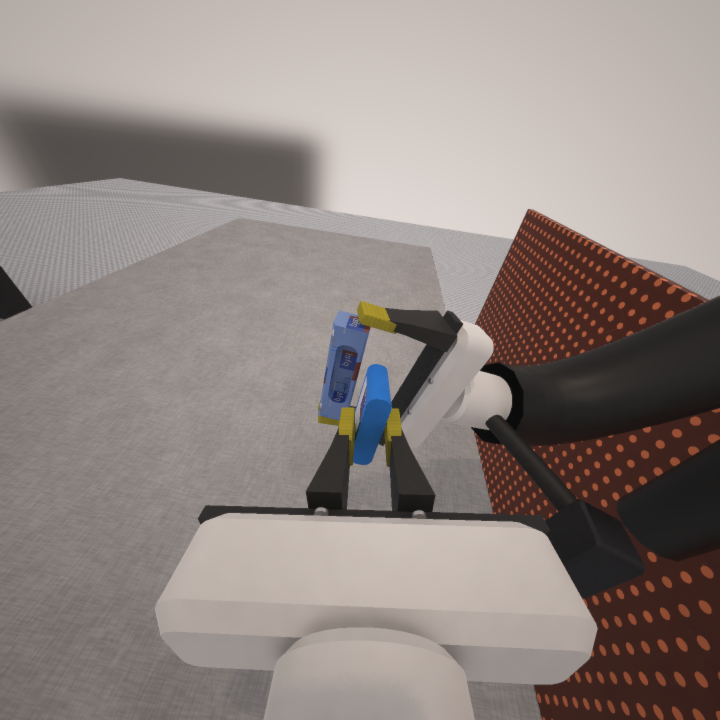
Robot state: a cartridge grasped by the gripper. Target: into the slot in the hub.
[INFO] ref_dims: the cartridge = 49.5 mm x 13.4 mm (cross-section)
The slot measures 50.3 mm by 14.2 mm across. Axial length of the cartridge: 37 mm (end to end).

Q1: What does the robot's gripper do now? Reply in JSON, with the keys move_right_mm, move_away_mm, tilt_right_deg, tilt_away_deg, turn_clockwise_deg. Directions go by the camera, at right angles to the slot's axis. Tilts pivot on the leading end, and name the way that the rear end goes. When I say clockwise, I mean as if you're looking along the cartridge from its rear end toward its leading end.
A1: {"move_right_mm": -21.5, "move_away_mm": -6.0, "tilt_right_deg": -4, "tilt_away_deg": 7, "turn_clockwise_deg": -1}

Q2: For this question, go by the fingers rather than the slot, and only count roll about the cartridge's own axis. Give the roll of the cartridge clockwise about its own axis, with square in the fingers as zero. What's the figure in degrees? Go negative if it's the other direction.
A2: 14

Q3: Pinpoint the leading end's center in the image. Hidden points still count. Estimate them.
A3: [369, 395]

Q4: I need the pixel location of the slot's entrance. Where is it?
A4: [341, 376]

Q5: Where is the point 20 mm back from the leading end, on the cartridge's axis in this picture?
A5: [369, 414]

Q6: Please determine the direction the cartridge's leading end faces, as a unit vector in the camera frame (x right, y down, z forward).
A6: [0.04, -0.47, 0.88]

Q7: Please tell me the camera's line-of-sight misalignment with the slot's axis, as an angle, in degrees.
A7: 39

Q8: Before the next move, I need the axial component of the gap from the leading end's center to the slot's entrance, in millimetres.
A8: 5.7

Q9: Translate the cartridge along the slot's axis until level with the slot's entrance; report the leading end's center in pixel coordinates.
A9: [370, 389]

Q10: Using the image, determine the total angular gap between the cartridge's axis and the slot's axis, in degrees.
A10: 8
